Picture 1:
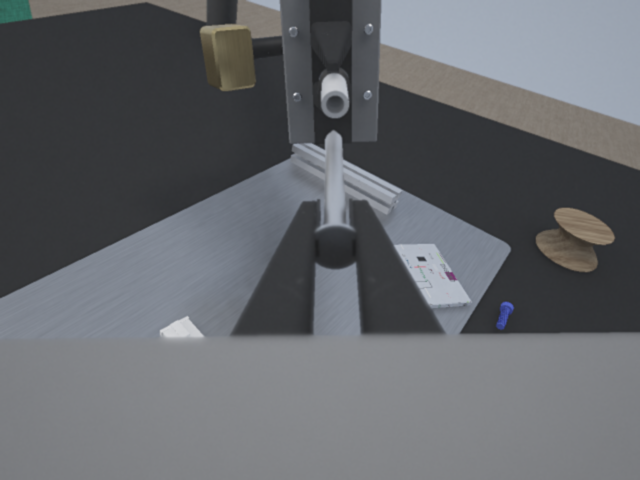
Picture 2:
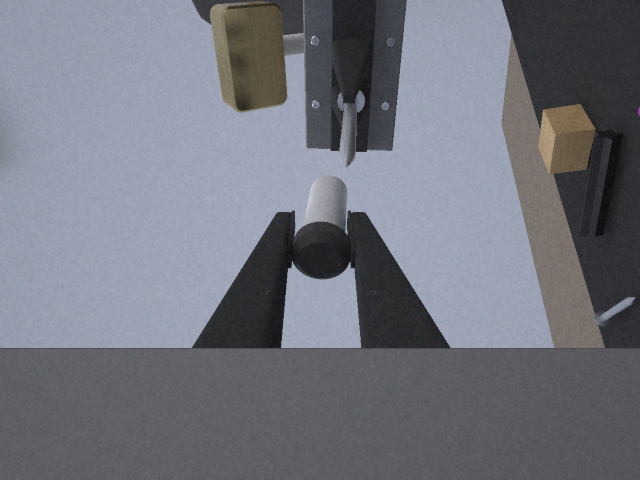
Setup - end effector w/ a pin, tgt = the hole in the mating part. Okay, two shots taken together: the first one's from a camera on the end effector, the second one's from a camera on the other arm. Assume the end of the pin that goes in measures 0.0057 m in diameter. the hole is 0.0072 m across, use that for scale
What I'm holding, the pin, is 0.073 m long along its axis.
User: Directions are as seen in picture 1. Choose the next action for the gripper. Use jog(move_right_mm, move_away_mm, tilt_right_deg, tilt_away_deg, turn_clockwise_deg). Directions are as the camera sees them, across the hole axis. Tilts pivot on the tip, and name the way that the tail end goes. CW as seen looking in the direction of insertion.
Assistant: jog(1.2, -4.6, 1, 0, 0)
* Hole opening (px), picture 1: (335, 104)
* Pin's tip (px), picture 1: (333, 131)
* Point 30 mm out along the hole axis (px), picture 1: (336, 132)
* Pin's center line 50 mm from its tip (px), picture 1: (334, 198)
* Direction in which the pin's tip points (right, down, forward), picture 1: [0.02, -0.57, 0.82]
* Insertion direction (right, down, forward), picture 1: [0.01, -0.57, 0.82]
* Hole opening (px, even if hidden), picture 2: (328, 192)
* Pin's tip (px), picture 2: (346, 166)
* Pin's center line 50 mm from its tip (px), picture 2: (350, 116)
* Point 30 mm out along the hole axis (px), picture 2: (334, 153)
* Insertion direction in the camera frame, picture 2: [-0.08, 0.55, -0.83]
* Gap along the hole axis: 16.6 mm
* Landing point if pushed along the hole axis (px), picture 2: (344, 189)
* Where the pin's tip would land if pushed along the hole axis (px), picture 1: (332, 116)

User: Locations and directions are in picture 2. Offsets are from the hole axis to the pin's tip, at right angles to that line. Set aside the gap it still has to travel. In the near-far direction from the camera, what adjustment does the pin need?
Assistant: Move it farther from the camera.

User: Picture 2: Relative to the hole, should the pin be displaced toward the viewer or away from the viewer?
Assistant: Away from the viewer
